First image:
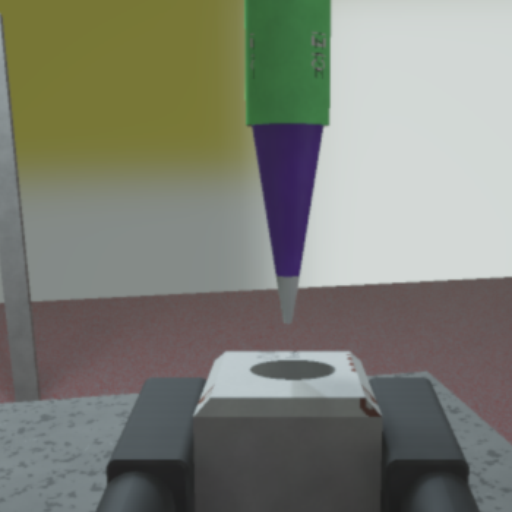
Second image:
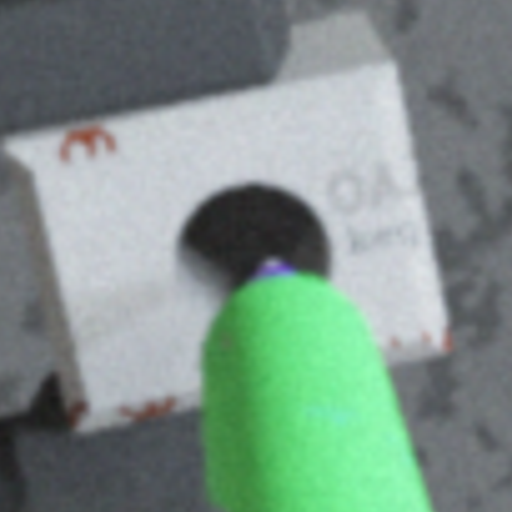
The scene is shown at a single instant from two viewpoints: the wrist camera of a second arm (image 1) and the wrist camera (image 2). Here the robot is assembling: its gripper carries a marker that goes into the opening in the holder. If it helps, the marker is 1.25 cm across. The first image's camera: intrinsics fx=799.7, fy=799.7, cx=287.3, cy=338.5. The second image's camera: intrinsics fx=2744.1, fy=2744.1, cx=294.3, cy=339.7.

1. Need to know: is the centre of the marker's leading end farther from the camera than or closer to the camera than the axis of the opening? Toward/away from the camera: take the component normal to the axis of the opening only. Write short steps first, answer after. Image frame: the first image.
The first image: leading end at (287, 322), opening at (292, 369)
The second image: leading end at (270, 267), opening at (253, 260)
Let g be the gap along the axis, d the offset away from the first image's camera, and s the offset to the right in the first image
s ≈ -0.8 mm
In the first image it looks 7.2 mm out along the axis: 0.97 g + 0.24 d = 7.2
In the second image it looks 1.2 mm across the axis (right is positive): 1.0 d + 0.05 s = 1.2
Solving: g = 7.1 mm, d = 1.2 mm
Final answer: farther
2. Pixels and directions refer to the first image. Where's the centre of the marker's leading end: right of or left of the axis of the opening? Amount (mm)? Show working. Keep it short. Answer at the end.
Leading end at (287, 322), opening at (292, 369)
Gap along the axis ≈ 7.1 mm
Pushed straight in, it lands at (287, 367)
Its miss has a component of 5.0 px left
Scale that way ≈ 6.38 px/mm
Offset = 5.0 / 6.38 = 0.8 mm
Final answer: 0.8 mm left
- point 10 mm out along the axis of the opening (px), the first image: (292, 305)
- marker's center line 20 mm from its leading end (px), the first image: (287, 192)
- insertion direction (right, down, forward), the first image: [0.00, 0.98, 0.20]
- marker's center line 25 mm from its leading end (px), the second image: (284, 345)
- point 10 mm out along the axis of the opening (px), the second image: (258, 288)
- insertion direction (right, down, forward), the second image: [-0.05, -0.25, 0.97]
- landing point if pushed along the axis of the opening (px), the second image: (266, 248)
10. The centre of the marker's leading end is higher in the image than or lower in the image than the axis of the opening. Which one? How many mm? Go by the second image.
1.0 mm higher
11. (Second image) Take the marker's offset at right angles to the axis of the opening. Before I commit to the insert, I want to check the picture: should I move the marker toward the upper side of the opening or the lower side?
Move it toward the lower side in the picture.
